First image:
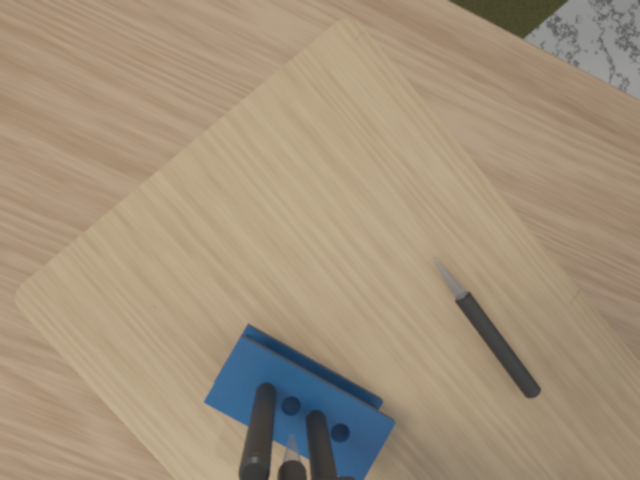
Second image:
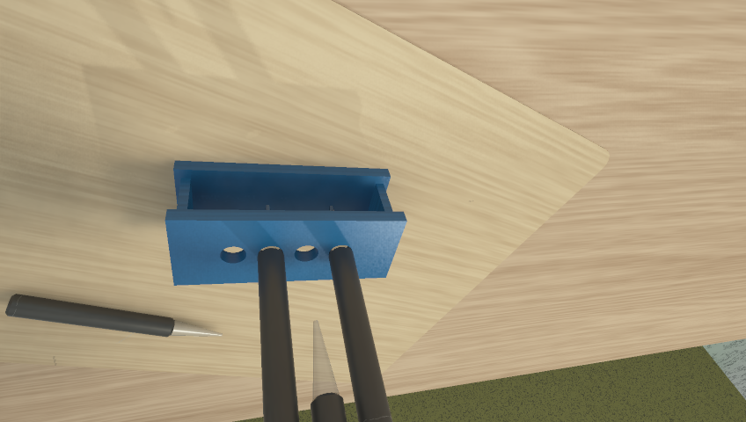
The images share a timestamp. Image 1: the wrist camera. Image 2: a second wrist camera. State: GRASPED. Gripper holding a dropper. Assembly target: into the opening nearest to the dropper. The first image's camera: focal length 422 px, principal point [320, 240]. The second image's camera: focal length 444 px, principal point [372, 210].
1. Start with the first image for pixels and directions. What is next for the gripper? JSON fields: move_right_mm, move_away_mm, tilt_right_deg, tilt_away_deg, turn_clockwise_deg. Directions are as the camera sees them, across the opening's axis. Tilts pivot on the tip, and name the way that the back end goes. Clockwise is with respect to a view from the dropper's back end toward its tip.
{"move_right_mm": 0.0, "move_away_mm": 0.1, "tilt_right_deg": 0, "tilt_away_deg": 0, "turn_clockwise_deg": 0}
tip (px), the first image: [291, 435]
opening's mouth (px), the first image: [291, 406]
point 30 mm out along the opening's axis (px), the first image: [291, 441]
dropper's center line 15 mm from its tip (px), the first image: [291, 458]
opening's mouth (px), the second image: [306, 253]
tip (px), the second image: [315, 321]
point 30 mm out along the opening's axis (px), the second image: [317, 333]
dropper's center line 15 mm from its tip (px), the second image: [322, 369]
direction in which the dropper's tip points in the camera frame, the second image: [-0.21, -0.69, 0.69]
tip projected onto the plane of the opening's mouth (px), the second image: [306, 253]
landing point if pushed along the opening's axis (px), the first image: [291, 405]
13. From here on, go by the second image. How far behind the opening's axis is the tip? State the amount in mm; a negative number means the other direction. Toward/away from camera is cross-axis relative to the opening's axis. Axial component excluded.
0
